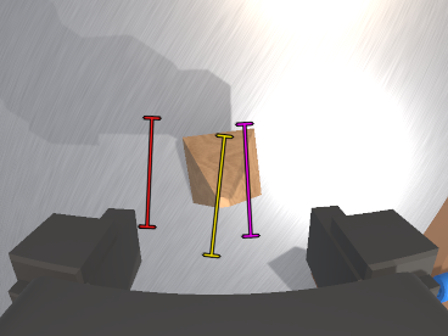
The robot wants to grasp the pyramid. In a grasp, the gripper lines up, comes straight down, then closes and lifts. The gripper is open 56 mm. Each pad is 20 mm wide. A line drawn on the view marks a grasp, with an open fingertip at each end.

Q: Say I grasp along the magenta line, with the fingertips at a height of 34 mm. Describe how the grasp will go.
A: It's held firmly, and lifts cleanly.
